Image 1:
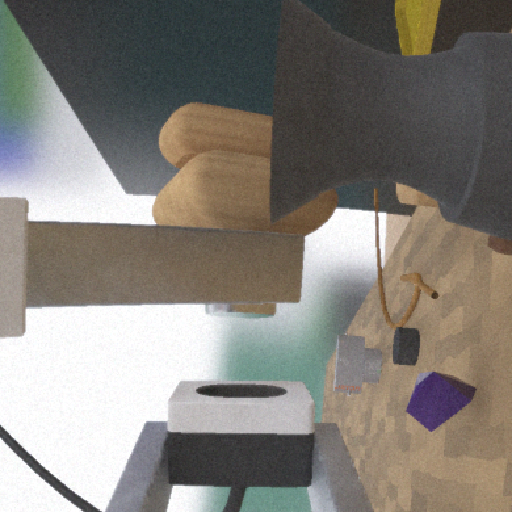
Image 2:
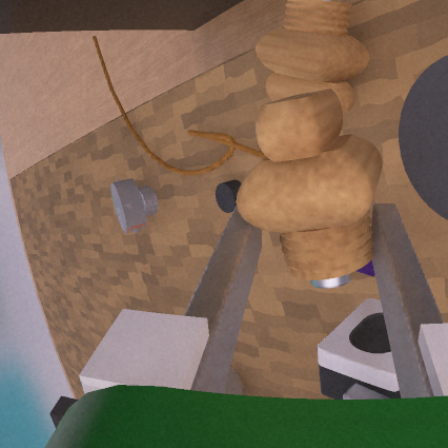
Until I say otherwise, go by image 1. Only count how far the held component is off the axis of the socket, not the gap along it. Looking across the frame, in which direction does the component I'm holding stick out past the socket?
To the left.
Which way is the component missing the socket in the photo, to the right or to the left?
It's missing it to the left.
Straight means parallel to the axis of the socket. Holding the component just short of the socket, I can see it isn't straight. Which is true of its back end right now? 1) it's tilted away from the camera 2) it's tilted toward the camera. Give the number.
1
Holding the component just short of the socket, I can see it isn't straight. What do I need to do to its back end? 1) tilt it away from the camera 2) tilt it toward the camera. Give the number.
2
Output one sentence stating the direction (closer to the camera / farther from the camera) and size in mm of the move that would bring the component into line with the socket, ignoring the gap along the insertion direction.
Move it 20 mm closer to the camera.
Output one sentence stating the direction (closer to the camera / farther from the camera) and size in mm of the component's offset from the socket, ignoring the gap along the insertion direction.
The component is 20 mm farther from the camera.
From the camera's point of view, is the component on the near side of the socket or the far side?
The far side.
